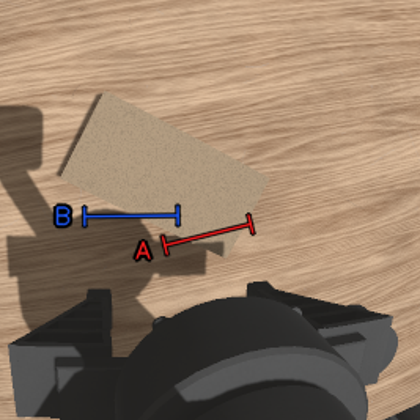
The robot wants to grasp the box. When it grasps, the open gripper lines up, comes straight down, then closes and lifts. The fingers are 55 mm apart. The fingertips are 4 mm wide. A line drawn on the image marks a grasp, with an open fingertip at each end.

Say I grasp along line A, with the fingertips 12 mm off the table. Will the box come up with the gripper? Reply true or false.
false
